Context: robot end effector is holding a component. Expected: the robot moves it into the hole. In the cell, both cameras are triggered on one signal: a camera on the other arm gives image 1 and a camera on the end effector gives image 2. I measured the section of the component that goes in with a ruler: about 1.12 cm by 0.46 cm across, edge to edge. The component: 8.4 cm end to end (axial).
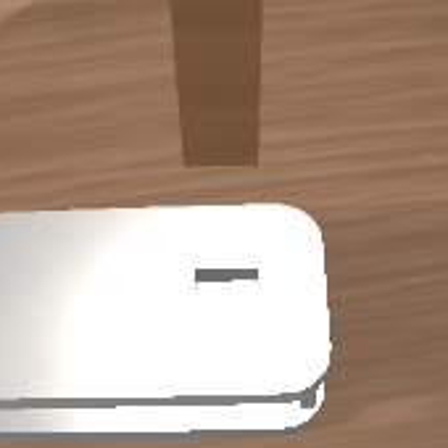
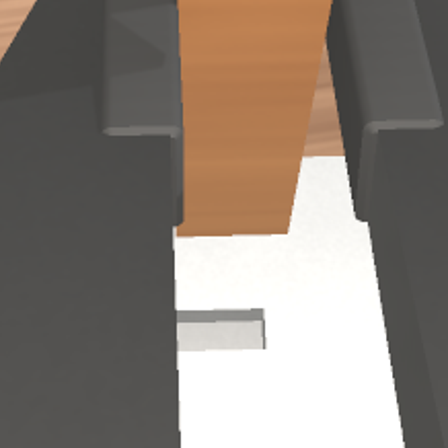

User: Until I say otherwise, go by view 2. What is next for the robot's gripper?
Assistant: It's lined up and straight, so slide it straight in.
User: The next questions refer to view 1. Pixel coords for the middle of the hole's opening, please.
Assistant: [226, 280]
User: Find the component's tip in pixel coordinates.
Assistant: [220, 154]
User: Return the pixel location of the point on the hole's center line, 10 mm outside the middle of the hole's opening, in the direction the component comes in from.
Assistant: [225, 251]
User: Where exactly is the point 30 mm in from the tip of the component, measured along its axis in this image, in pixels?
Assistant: [216, 10]
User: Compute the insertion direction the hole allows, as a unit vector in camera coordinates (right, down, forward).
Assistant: [-0.01, 0.47, 0.88]
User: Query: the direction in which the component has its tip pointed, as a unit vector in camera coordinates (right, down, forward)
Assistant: [-0.02, 0.47, 0.88]
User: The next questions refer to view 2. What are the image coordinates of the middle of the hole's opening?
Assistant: [217, 329]
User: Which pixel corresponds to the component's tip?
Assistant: [230, 214]
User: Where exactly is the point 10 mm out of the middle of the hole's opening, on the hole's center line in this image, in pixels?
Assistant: [220, 303]
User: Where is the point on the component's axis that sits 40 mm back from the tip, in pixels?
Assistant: [249, 16]
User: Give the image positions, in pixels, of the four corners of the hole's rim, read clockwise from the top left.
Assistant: [169, 310], [263, 308], [266, 349], [170, 351]
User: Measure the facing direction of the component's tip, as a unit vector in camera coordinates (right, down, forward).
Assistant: [-0.02, 0.49, 0.87]
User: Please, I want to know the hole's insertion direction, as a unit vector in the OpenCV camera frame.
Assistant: [-0.02, 0.49, 0.87]
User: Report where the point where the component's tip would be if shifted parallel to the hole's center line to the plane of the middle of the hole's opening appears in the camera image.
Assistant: [218, 330]
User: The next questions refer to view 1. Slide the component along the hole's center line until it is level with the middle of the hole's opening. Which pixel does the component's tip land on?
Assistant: [225, 279]
